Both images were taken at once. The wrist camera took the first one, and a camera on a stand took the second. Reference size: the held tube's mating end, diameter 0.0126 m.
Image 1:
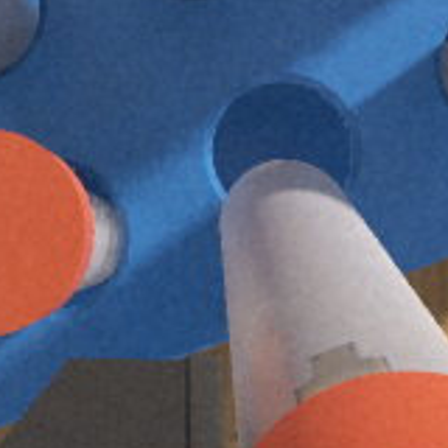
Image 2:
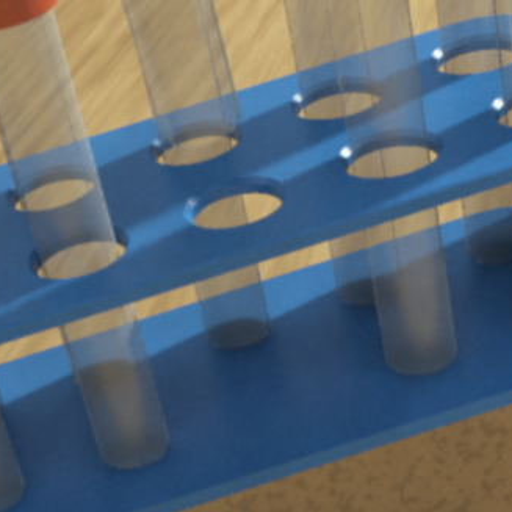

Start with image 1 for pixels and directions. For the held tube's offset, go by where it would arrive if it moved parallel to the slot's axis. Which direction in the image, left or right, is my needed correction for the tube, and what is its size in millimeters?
Right, 1 mm

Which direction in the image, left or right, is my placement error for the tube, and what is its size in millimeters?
Left, 1 mm

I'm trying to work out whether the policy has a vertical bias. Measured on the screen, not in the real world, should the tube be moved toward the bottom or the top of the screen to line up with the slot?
Top

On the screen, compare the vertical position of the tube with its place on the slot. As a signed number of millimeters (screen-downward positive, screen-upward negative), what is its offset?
+8 mm

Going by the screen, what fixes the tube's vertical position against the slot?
Bring it higher

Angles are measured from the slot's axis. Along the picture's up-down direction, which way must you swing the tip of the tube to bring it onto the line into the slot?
Downward
